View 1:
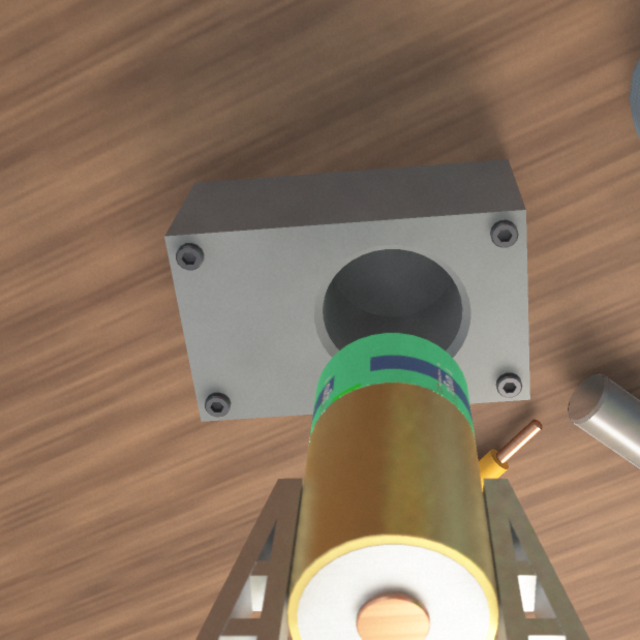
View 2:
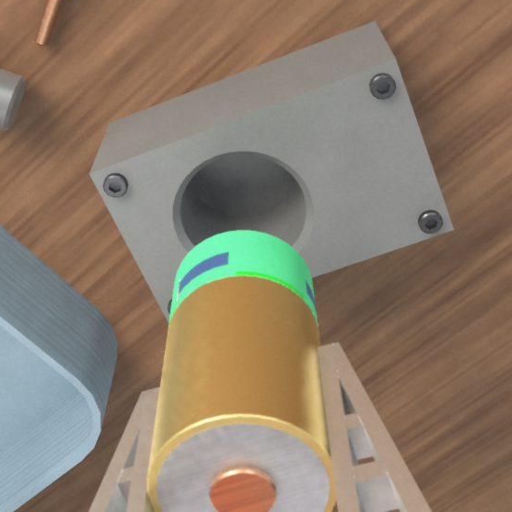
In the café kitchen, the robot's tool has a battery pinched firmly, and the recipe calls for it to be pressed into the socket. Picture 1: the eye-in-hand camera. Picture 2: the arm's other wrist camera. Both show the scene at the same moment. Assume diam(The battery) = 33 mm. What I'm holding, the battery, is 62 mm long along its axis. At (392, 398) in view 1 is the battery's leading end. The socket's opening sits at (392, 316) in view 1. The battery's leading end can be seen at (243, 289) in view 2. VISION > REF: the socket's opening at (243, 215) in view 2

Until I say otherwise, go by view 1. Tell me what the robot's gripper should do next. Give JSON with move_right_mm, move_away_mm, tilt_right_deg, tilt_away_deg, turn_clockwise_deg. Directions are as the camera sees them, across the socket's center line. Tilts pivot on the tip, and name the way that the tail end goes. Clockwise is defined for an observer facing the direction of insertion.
{"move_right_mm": 0.1, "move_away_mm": 0.0, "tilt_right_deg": 0, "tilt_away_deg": 0, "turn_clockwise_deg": 0}
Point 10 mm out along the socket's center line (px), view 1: (392, 336)
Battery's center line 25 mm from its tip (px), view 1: (392, 472)
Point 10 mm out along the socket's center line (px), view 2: (243, 233)
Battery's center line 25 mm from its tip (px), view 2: (243, 356)
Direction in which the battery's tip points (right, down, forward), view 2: [0.00, -0.42, 0.91]
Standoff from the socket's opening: 37 mm
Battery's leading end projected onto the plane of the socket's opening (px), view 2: (243, 215)
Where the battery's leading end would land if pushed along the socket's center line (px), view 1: (392, 316)
